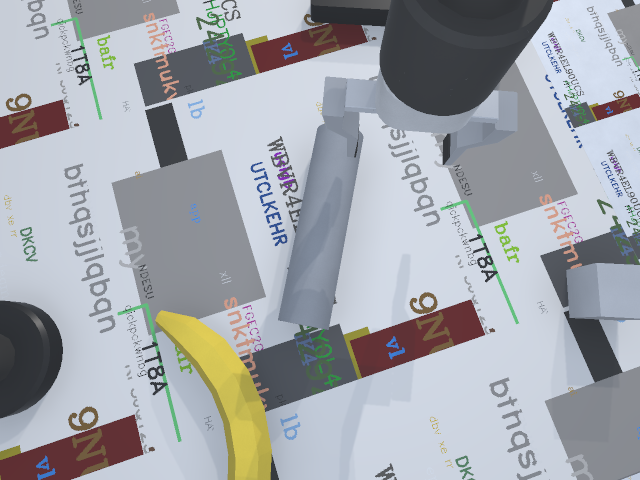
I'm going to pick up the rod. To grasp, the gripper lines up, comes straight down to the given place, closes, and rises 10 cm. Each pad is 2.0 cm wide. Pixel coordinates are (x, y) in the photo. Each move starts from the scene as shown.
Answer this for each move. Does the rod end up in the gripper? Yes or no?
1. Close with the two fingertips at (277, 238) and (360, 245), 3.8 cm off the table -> No
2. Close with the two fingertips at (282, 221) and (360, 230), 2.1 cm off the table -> Yes
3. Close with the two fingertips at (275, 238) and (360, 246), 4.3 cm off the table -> No
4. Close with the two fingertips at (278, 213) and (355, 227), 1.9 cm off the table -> Yes
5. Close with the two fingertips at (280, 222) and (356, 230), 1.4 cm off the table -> Yes
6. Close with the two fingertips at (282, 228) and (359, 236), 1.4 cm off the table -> Yes
